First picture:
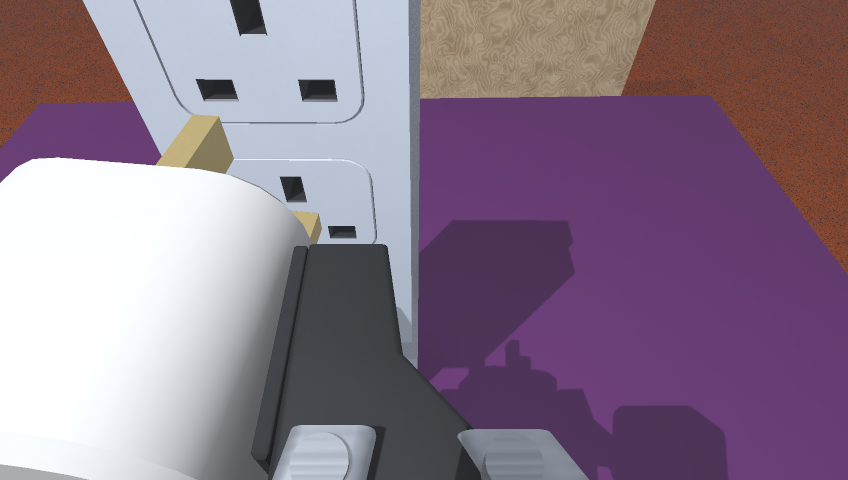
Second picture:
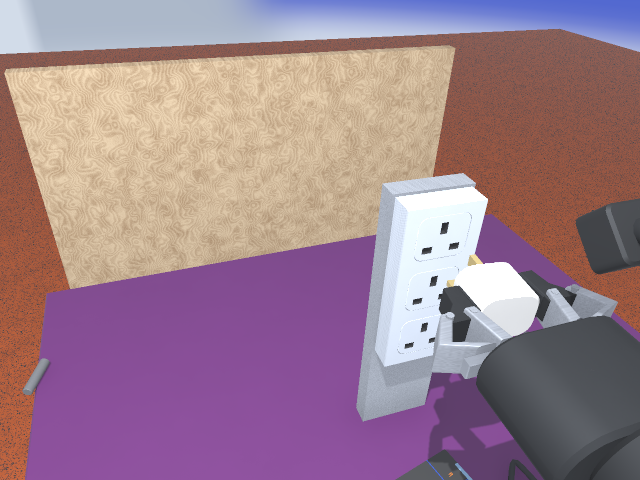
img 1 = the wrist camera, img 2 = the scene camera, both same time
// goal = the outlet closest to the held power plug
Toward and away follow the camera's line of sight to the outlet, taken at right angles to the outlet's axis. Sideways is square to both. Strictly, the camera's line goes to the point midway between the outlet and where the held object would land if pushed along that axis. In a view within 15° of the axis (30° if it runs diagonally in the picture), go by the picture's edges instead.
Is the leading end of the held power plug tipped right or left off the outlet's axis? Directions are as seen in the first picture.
Right
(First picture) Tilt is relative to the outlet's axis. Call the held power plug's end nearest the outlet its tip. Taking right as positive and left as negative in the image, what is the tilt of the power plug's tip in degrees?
6°
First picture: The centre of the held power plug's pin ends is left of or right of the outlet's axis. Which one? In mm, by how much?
Right, 4 mm
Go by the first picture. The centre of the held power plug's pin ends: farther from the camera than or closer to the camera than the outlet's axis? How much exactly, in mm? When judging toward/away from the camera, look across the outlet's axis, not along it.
Farther, 3 mm
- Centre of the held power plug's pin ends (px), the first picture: (229, 172)
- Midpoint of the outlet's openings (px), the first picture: (257, 49)
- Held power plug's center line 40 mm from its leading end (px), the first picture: (94, 409)
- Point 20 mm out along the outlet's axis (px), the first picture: (231, 106)
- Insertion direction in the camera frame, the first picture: [0.01, -0.75, 0.66]
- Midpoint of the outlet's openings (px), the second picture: (442, 237)
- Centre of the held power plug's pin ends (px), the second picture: (468, 268)
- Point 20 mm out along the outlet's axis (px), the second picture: (457, 253)
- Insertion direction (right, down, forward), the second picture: [-0.32, -0.54, 0.78]
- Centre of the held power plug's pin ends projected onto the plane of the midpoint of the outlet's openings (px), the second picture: (443, 242)
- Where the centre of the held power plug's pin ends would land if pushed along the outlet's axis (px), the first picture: (269, 69)
